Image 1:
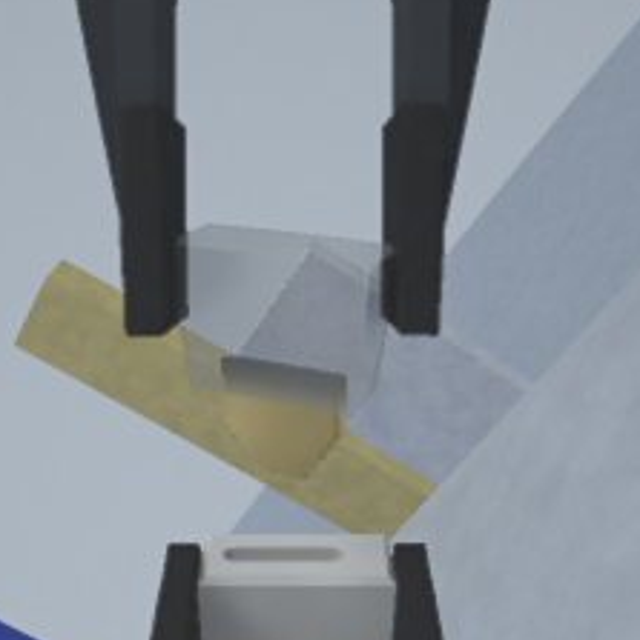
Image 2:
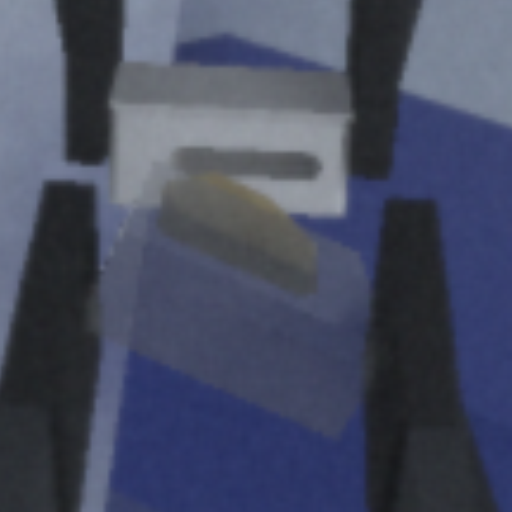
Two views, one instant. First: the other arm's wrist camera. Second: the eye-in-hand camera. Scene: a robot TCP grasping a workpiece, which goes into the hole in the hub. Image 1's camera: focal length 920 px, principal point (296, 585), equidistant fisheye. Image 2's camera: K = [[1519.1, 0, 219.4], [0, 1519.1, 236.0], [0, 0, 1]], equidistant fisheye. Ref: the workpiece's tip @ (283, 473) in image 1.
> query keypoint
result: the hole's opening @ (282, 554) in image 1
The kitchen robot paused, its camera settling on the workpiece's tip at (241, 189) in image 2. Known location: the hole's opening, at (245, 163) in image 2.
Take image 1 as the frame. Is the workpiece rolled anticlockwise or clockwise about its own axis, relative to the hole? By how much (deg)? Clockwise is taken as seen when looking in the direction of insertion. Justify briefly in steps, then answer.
Across its tip, its midline runs from (259, 467) to (308, 478)
Matched to the hole, that would run from (256, 473) to (310, 473)
So it's rolled about 24° clockwise
Answer: clockwise, 24°
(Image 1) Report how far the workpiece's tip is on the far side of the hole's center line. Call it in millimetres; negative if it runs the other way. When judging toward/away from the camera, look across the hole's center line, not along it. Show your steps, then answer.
Image 1: tip at (283, 473), hole at (282, 554)
Image 2: tip at (241, 189), hole at (245, 163)
Let g be the gap along the axis, d the offset away from image 1's camera, and s the offset to the right in image 1
s ≈ 0.2 mm
In image 1 it looks 12.5 mm out along the axis: 0.84 g + 0.54 d = 12.5
In image 2 it looks 3.2 mm out along the axis: 0.43 g + 0.9 d + 0.01 s = 3.2
Solving: g = 18.2 mm, d = -5.1 mm
Answer: -5.1
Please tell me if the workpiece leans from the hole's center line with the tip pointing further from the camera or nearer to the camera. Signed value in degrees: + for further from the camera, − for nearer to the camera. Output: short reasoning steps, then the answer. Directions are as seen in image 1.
Tip at (283, 473)
30 mm back along its center line: (282, 287)
If it were straight, that would be at (282, 284)
The difference has a component of 2.5 px nearer to the camera
At about 1.98 px/mm, that's 2.5 / 1.98 = 1.3 mm
Its back end leans asin(1.3 / 30) = 2° that way, so its tip points further from the camera
Answer: 2
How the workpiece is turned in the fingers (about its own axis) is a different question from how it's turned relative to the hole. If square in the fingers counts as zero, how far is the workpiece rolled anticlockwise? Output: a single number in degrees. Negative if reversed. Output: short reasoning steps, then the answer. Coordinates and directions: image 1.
Across its tip, its midline runs from (259, 467) to (308, 478)
Square in the fingers, that would run from (256, 473) to (310, 473)
So it's rolled about 24° clockwise
Answer: -24
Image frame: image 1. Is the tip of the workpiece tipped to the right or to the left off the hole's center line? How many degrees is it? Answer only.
0°
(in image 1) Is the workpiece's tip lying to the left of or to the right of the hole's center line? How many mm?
right, 0.2 mm
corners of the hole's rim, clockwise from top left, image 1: (224, 547), (342, 547), (343, 560), (222, 561)
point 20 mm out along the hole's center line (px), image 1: (281, 448)
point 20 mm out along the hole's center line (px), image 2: (242, 234)
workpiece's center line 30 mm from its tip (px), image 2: (235, 307)
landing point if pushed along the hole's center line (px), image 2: (244, 128)
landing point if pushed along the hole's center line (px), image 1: (284, 571)
